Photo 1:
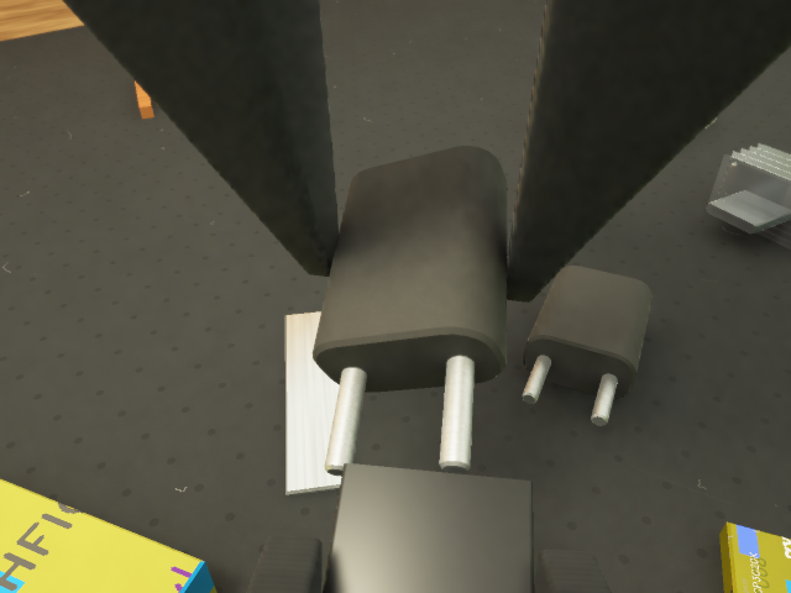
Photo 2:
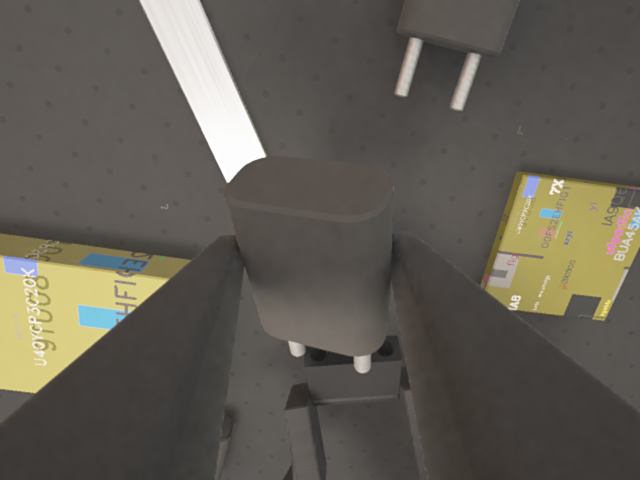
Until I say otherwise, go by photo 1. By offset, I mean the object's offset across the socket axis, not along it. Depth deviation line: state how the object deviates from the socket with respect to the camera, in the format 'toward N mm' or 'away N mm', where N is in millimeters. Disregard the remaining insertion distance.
toward 2 mm

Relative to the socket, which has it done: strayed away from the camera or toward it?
toward

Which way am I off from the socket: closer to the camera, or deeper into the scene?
Closer to the camera.

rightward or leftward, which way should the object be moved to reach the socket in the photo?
rightward

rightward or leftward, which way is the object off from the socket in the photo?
leftward
